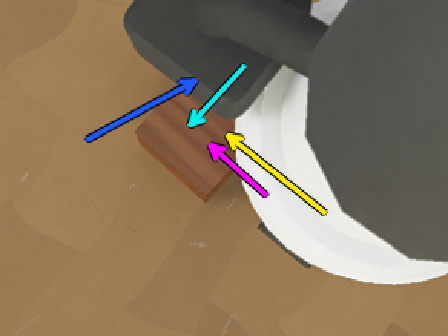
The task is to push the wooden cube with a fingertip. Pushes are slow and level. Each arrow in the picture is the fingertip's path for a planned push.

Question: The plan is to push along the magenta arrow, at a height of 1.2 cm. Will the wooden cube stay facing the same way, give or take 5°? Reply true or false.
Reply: true
